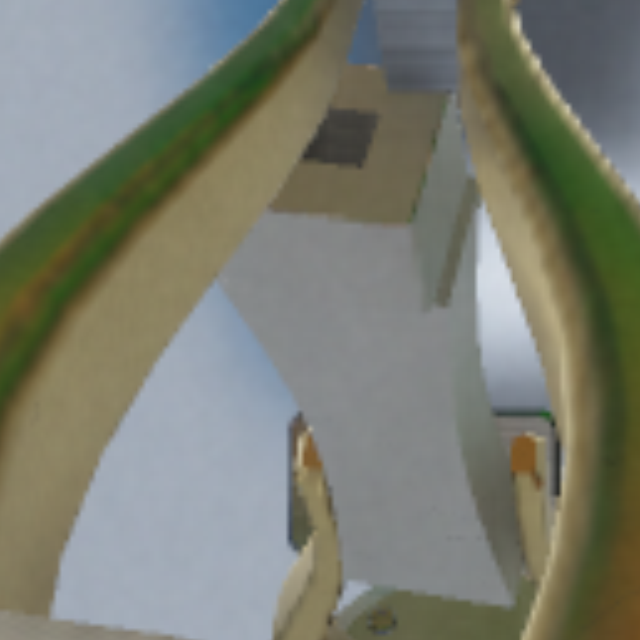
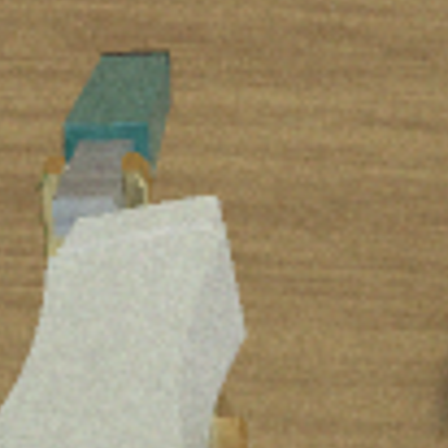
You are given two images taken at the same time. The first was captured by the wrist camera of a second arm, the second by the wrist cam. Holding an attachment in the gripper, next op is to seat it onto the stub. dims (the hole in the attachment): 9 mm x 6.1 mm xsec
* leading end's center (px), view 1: (322, 134)
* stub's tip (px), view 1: (436, 69)
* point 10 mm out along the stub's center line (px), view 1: (445, 141)
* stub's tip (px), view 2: (84, 217)
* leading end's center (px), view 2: (156, 265)
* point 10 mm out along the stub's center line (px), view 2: (76, 238)
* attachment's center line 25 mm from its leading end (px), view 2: (138, 326)
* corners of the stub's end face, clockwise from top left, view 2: (52, 199), (113, 196), (115, 235), (54, 237)
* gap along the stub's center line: 0.6 mm
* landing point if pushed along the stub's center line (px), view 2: (156, 264)
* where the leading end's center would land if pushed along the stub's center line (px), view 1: (321, 129)
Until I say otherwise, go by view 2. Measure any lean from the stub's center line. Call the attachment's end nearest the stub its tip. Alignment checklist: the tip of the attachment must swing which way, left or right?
left
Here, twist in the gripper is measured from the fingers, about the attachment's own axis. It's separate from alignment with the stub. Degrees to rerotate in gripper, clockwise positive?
+9°
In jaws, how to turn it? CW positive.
+9°
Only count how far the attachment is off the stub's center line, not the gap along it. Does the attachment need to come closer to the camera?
Yes.
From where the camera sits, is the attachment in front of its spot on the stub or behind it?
behind
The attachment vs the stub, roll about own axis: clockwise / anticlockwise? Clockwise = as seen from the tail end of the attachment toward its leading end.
anticlockwise
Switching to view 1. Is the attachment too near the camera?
Yes
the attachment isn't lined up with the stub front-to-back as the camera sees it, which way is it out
forward, toward the camera
